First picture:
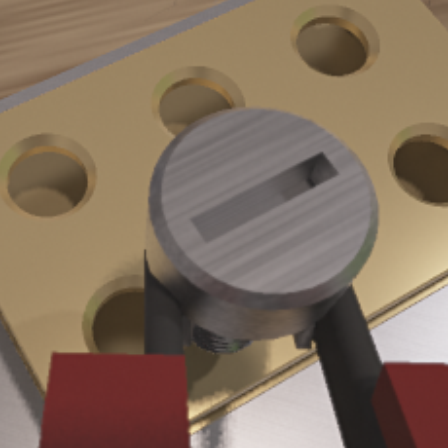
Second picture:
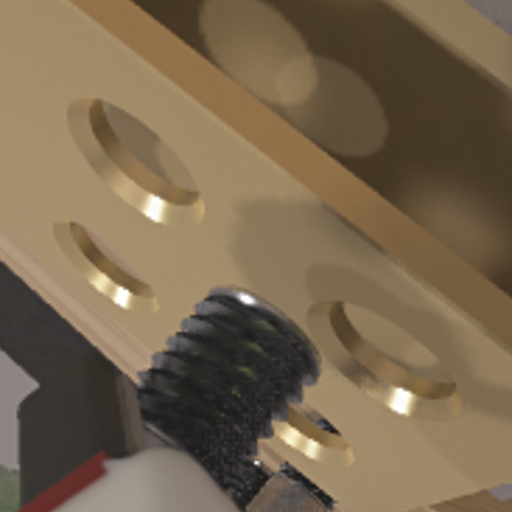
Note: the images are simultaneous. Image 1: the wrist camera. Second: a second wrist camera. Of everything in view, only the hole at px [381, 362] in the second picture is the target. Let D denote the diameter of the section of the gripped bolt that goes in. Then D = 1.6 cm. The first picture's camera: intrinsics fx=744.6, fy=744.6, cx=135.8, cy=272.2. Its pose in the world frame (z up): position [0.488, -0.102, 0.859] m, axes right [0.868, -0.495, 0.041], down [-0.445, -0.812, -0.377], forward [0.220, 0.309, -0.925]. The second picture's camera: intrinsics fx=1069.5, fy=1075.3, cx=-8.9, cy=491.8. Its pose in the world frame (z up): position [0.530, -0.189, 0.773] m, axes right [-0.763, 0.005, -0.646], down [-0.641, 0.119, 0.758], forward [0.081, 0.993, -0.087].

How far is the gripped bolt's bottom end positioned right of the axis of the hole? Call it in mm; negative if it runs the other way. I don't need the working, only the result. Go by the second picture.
-12

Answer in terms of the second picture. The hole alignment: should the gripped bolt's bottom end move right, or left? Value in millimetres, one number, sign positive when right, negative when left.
+12

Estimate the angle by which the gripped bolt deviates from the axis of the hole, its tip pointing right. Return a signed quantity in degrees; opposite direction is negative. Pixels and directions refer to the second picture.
0

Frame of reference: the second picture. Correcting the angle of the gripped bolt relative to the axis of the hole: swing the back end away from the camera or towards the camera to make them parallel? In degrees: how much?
towards, 1°

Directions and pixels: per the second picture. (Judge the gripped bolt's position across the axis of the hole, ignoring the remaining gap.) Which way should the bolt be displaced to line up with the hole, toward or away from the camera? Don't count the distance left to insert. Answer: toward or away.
away
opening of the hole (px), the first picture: (136, 325)
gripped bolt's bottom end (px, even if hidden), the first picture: (220, 315)
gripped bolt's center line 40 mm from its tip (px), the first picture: (259, 212)
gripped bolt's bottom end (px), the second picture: (267, 330)
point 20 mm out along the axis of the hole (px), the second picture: (275, 491)
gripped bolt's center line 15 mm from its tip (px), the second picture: (180, 433)
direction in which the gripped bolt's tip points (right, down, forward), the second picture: [0.65, -0.76, 0.06]
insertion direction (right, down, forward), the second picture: [0.65, -0.76, 0.09]
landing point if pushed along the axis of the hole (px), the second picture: (315, 271)
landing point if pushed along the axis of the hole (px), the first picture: (213, 329)
